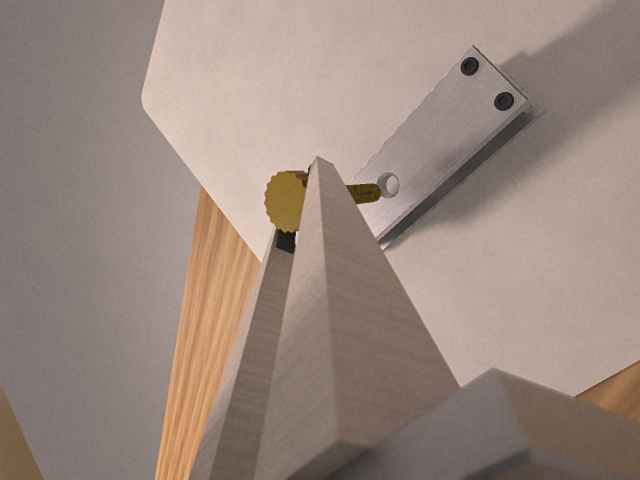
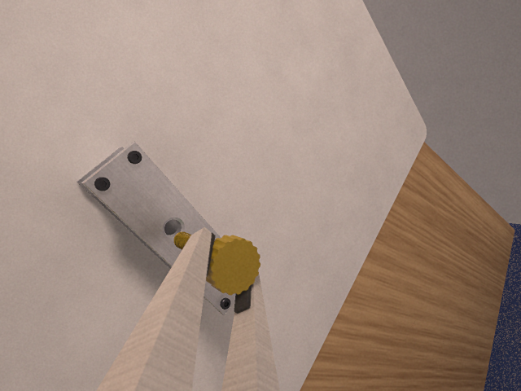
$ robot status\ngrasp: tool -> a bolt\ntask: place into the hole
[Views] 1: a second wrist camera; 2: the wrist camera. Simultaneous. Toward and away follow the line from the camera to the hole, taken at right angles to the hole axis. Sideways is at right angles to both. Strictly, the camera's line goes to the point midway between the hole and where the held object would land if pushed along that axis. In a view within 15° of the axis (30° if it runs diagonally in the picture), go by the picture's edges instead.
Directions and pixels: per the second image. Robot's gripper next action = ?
Move the bolt 3 mm up in the image and 1 mm away from the camera. Then guide it straight in.
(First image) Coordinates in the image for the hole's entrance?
[387, 185]
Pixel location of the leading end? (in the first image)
[373, 192]
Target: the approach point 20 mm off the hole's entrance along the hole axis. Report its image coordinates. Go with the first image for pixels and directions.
[364, 187]
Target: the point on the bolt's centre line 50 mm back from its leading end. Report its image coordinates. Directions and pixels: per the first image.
[290, 201]
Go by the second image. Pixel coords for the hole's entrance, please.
[173, 228]
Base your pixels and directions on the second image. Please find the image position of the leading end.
[181, 239]
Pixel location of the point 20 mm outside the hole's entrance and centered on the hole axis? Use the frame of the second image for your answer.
[188, 234]
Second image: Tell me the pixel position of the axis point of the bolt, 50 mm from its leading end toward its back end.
[233, 264]
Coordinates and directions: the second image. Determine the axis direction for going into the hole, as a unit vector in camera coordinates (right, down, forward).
[-0.57, -0.05, 0.82]
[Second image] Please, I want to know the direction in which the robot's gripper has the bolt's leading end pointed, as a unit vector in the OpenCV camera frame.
[-0.57, -0.05, 0.82]
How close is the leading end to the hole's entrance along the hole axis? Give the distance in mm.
17 mm
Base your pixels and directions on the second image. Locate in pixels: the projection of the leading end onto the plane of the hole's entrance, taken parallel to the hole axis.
[169, 233]
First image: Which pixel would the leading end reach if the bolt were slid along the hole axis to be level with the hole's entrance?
[393, 190]
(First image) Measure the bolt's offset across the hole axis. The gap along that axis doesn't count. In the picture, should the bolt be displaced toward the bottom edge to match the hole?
No
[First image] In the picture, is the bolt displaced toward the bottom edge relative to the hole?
Yes
